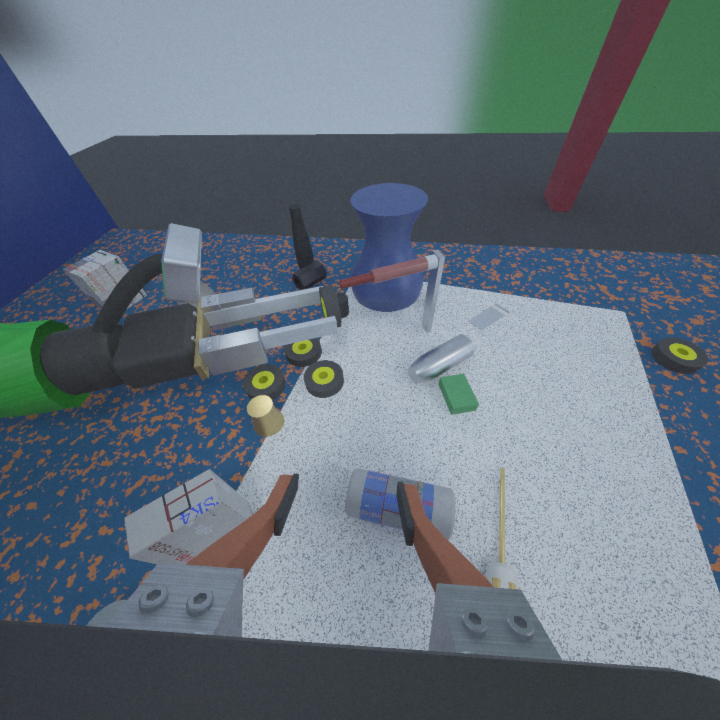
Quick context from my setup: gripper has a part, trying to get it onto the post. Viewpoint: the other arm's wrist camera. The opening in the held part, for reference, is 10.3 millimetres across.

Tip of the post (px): [340, 284]
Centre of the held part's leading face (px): [336, 306]
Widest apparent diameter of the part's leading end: 43 px
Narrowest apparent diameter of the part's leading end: 6 px
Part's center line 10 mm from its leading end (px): [326, 308]
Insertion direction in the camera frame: [0.94, -0.28, 0.18]
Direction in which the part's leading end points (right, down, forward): [0.95, -0.24, 0.18]
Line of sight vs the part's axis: 81.6 deg
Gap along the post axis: 6.9 mm
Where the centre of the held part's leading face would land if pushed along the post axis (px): [342, 304]

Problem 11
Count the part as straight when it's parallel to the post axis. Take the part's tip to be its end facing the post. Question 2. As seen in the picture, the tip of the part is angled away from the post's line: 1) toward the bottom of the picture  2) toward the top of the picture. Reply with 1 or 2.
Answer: 1

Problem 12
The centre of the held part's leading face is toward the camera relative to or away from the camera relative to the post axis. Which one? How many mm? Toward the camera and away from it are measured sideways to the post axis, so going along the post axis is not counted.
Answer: Unclear from this view: somewhere between 2.0 mm toward and 20.0 mm away. A closer look or another angle would help.
